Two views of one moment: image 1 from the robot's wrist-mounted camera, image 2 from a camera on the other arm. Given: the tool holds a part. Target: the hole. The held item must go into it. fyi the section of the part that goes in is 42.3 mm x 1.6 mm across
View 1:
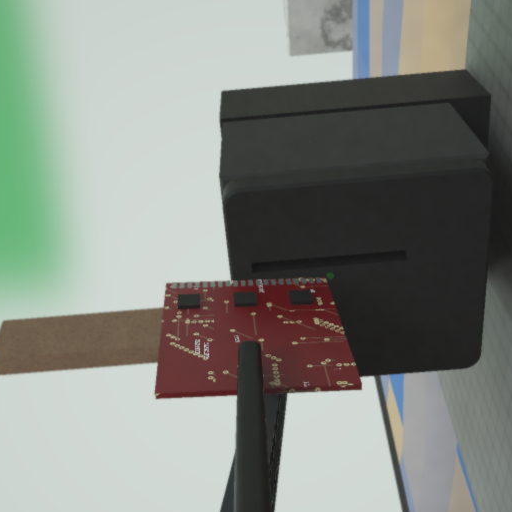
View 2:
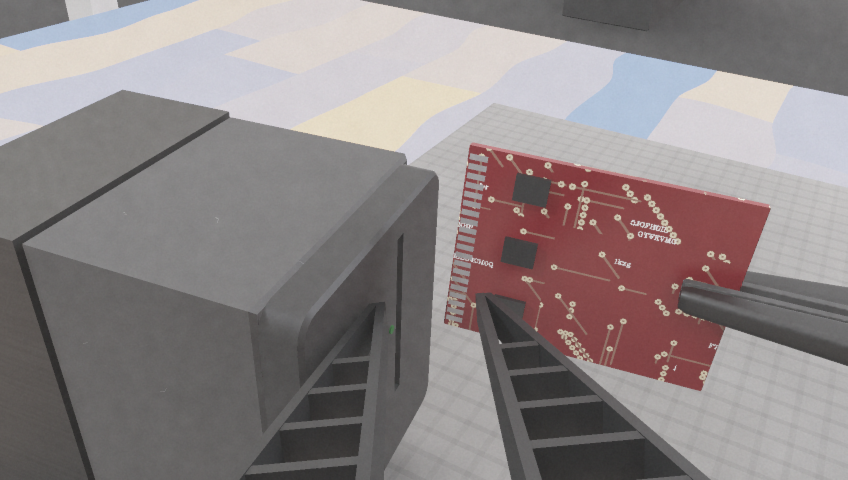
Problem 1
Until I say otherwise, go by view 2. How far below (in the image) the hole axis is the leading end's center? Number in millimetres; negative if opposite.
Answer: -19.8
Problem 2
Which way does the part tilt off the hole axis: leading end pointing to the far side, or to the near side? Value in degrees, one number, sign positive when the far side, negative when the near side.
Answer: -5
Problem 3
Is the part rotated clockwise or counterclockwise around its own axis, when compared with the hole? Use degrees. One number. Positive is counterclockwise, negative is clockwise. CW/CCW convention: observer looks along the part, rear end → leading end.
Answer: -4
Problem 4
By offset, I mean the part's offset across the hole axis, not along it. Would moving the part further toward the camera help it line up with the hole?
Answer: No
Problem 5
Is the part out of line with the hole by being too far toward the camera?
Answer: Yes
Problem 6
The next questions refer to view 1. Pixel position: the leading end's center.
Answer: (246, 282)
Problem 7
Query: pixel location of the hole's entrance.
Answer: (329, 261)
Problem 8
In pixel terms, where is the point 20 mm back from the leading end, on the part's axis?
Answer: (250, 315)
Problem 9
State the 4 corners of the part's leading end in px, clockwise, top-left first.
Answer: (166, 282), (324, 276), (324, 282), (167, 288)
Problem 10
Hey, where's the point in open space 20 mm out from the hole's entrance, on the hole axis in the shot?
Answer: (337, 296)
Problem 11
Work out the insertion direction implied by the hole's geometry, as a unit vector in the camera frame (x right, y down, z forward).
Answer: [-0.02, -0.53, 0.85]
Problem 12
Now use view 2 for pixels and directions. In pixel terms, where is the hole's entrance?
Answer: (398, 318)
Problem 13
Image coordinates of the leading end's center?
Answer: (456, 238)
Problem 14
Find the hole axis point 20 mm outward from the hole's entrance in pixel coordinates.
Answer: (482, 341)
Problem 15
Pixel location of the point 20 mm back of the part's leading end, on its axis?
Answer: (551, 261)
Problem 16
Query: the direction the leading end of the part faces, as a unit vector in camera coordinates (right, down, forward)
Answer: [-0.95, -0.23, 0.20]
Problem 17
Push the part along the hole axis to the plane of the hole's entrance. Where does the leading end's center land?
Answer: (404, 225)
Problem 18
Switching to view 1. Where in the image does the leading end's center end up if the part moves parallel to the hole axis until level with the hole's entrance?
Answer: (245, 262)
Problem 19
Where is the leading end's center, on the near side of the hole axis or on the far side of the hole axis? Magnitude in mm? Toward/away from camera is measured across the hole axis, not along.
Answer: 2.8 mm to the near side
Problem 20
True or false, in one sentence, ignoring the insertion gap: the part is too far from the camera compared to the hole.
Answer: False, it is not too far from the camera.
